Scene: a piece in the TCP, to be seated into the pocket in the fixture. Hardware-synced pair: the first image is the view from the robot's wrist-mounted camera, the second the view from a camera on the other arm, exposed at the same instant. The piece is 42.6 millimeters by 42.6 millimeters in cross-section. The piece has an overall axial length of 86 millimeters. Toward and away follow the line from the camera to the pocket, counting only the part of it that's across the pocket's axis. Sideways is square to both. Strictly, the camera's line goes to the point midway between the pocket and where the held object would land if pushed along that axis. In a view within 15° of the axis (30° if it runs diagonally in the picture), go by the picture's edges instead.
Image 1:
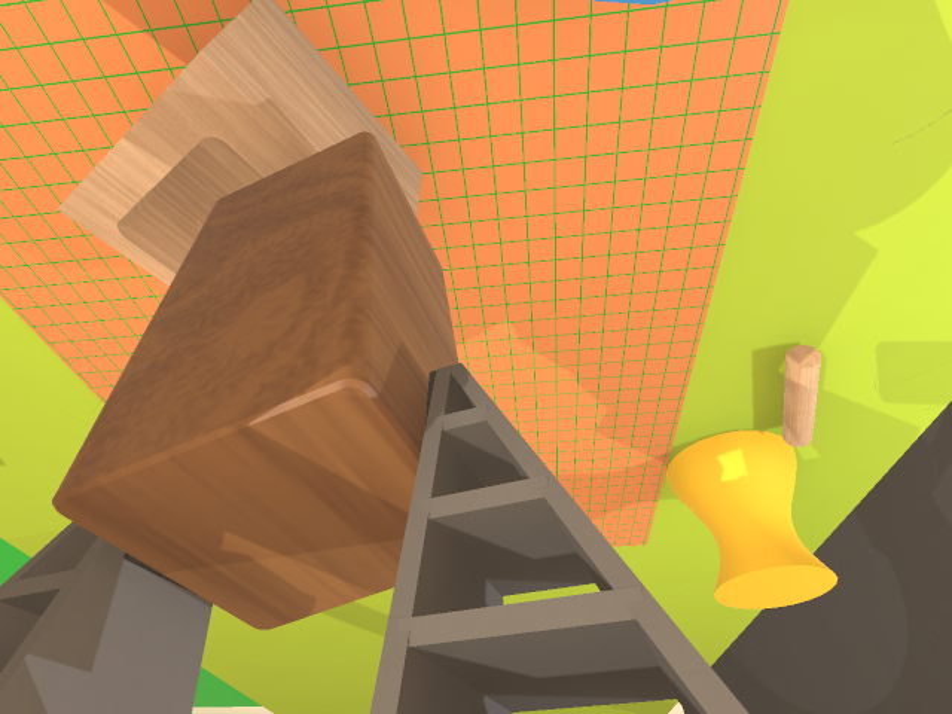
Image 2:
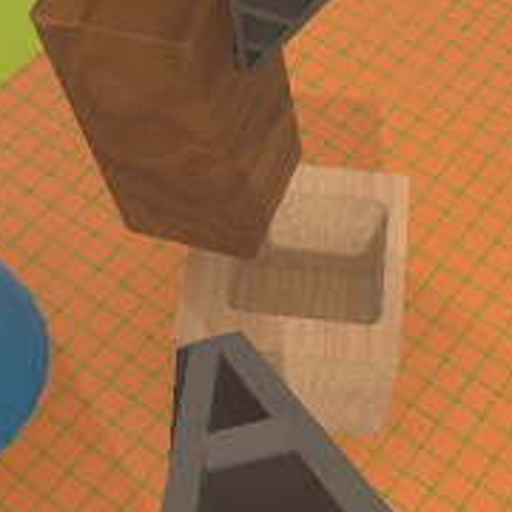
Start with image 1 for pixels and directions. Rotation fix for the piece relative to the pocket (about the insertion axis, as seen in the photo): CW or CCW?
CCW
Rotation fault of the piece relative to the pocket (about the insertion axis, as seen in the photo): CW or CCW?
CW
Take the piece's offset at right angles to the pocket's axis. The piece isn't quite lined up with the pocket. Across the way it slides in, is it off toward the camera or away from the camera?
toward
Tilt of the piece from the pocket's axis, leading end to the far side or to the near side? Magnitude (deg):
10° to the far side
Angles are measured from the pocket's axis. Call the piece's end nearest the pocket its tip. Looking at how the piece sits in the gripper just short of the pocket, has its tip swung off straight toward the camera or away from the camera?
Its tip has swung 10° away from the camera.
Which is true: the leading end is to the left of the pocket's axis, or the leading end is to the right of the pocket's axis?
Right
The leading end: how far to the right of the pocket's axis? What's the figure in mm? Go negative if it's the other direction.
23.1
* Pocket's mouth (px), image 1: [234, 243]
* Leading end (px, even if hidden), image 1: [336, 240]
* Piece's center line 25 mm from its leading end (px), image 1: [330, 293]
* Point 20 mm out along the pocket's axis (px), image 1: [210, 289]
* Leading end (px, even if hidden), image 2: [214, 189]
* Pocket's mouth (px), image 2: [309, 252]
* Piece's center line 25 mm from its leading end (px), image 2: [197, 135]
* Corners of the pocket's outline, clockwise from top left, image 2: [242, 184], [389, 199], [381, 326], [223, 309]
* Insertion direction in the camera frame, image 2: [-0.02, 0.50, 0.86]
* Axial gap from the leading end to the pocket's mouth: 9.8 mm
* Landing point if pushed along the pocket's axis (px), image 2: [215, 209]
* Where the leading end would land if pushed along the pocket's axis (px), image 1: [343, 219]
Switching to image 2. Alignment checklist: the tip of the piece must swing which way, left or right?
left
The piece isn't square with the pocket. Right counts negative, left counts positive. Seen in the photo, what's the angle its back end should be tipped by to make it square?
-10°
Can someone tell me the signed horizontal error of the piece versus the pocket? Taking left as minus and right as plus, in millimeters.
-29.0 mm
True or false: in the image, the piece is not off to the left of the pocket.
False
